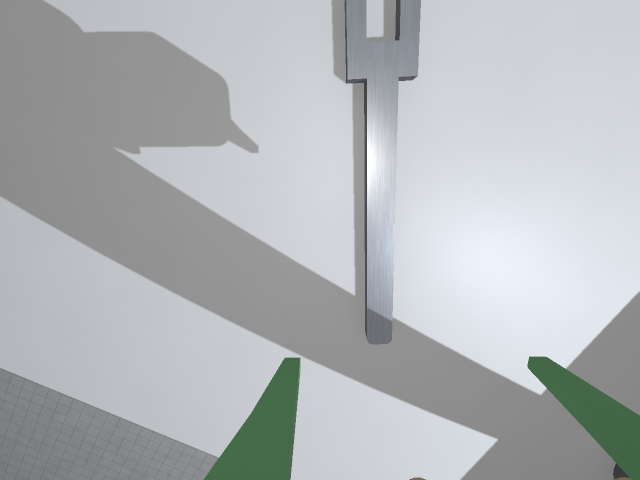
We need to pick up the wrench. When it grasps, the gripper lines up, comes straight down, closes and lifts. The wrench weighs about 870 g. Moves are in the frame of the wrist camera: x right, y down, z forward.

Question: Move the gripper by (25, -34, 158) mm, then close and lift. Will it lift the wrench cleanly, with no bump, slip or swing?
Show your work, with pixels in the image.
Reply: Open fingertips: (339, 250) and (430, 250)
Their height above the table: 11 mm
Way in: clear.
The fingers overlap it by 3 mm from their tips.
Width at the pads: 24 mm
Once gripped, the pads press on it head-on.
Weight: about 870 g
Center of mass: (379, 178), 63 mm horizontally from the middle of where it's gripped
That's more twist than the pads can resist.
Answer: No.
